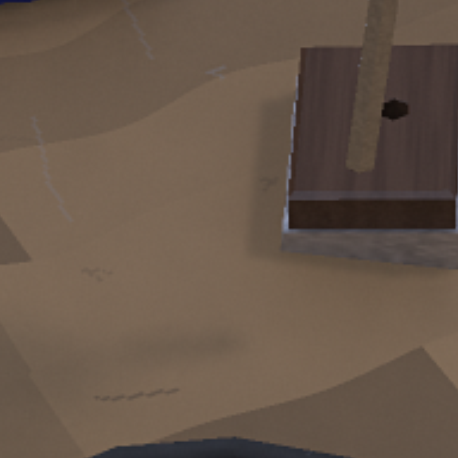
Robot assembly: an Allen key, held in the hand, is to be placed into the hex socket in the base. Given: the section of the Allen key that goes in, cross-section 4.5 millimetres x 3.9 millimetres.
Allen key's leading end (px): (359, 164)
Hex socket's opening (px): (393, 108)
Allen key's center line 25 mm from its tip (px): (380, 24)
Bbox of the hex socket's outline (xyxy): [379, 98, 408, 118]
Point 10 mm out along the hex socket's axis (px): (392, 60)
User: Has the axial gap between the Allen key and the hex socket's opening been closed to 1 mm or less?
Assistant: No
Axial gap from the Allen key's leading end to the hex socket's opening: 18 mm
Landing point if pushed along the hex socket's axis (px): (362, 252)
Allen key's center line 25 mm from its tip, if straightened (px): (355, 35)
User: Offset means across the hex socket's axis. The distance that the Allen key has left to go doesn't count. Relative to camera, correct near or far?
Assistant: Far
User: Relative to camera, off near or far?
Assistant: Near
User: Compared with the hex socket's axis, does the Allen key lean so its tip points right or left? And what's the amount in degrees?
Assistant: Left, 7.7°
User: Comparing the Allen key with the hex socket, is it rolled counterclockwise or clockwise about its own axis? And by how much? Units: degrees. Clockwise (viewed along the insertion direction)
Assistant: Unclear from this view: somewhere between 23.0° clockwise and 6.0° counterclockwise. A closer look or another angle would help.
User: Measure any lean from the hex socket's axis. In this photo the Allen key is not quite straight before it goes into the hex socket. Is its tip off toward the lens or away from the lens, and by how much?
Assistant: Toward the lens, 5.9°
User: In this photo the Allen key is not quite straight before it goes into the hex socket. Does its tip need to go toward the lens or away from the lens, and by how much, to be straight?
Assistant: Away from the lens, 5.9°
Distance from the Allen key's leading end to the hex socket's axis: 32 mm
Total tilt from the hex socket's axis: 9.7°
